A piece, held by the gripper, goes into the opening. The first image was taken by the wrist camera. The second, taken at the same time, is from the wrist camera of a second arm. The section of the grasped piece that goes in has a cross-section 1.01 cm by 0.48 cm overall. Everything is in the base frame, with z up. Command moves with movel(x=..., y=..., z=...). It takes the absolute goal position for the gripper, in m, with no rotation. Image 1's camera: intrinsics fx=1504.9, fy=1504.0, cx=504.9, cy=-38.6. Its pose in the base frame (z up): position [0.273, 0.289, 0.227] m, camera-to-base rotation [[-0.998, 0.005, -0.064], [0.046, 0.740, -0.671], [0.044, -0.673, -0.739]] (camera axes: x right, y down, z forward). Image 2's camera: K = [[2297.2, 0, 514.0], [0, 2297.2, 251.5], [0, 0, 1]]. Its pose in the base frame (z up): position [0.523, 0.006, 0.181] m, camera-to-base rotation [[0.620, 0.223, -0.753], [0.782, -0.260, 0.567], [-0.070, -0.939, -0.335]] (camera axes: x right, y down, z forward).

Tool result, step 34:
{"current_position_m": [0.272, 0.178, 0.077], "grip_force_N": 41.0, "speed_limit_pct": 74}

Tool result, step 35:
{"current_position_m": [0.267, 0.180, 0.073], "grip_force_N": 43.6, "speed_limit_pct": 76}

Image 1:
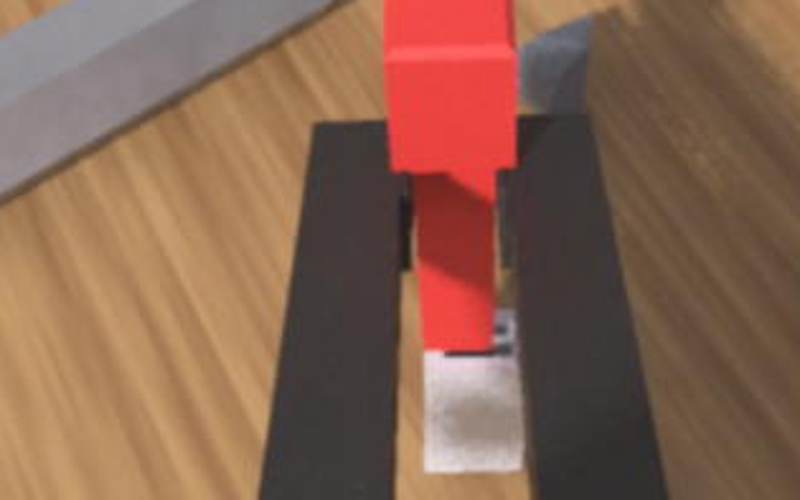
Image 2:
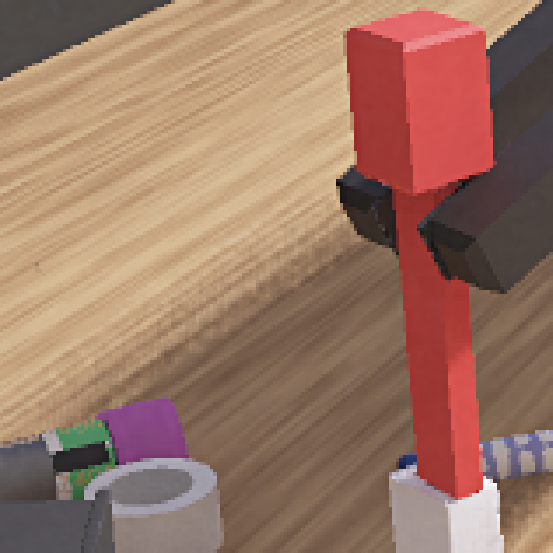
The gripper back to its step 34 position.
movel(x=0.272, y=0.178, z=0.077)
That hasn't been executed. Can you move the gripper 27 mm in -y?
movel(x=0.267, y=0.153, z=0.073)
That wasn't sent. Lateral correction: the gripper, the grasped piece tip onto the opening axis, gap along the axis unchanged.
movel(x=0.264, y=0.181, z=0.073)
